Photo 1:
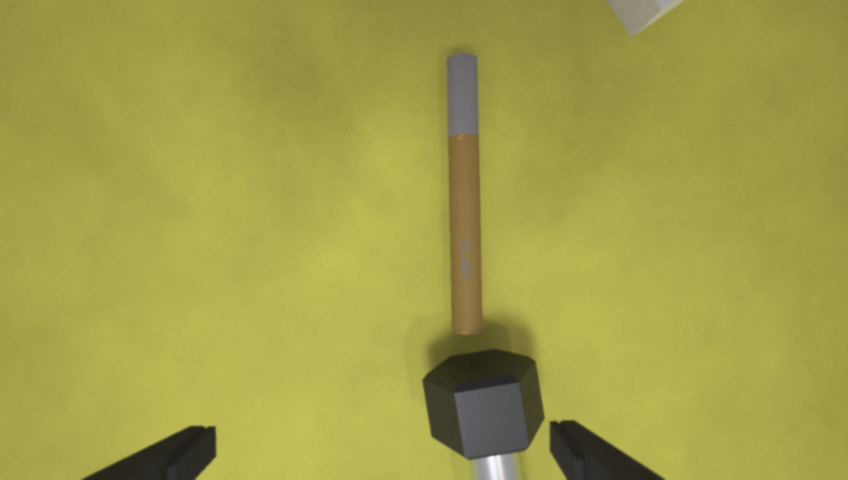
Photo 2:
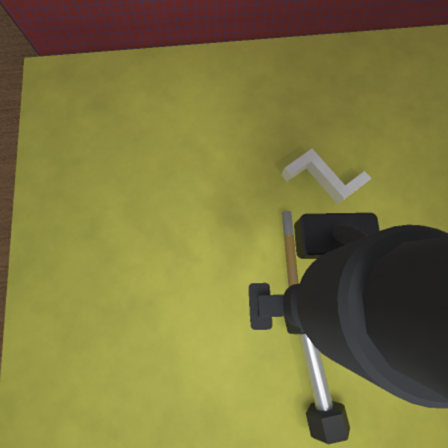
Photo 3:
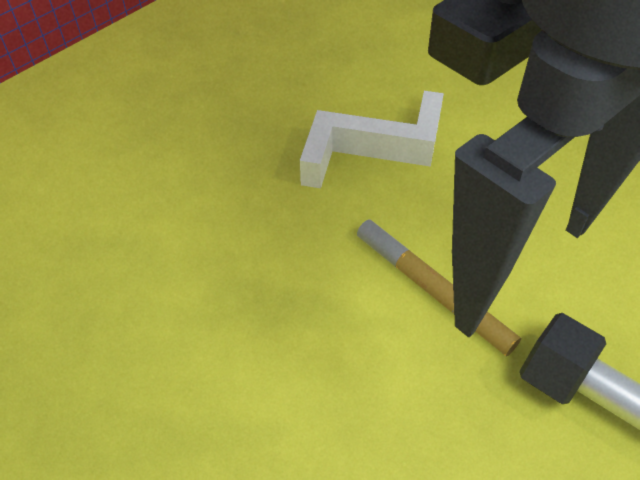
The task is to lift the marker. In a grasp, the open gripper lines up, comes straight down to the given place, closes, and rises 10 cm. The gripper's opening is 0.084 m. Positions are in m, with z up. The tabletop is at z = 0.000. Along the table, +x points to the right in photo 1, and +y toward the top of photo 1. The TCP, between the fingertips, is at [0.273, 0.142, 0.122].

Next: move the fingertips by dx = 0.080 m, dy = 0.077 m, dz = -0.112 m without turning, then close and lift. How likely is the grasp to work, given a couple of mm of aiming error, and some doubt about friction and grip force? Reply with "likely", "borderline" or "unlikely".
unlikely

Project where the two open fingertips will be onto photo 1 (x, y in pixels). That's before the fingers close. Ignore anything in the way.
[476, 186] and [639, 185]

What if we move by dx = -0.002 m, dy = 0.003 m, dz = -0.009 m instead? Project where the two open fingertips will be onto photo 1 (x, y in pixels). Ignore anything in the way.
[225, 416] and [532, 411]

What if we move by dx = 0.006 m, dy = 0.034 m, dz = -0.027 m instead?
[275, 291] and [542, 287]
